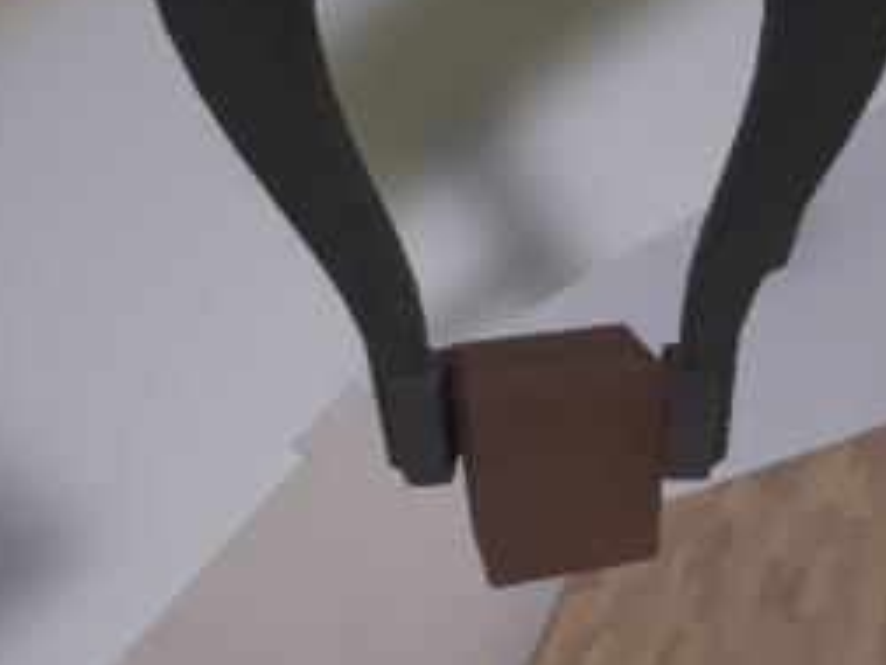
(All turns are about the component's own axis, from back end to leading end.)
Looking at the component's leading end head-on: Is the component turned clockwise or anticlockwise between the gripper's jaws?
Clockwise
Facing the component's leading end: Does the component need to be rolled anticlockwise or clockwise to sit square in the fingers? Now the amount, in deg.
Anticlockwise, 16°
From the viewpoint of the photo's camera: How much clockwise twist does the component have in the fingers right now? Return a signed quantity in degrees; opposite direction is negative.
-16
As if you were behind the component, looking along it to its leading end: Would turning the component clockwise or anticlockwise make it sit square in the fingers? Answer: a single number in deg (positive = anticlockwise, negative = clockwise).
-16
